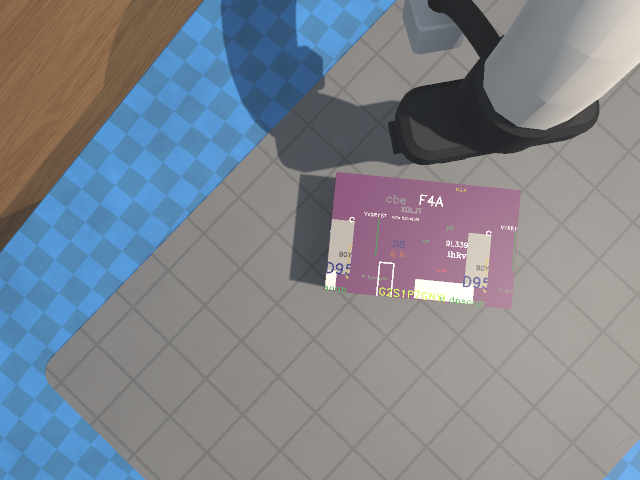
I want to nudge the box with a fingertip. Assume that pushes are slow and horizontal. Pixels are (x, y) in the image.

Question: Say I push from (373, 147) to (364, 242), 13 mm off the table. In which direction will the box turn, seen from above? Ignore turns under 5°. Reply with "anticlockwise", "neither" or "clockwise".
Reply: anticlockwise
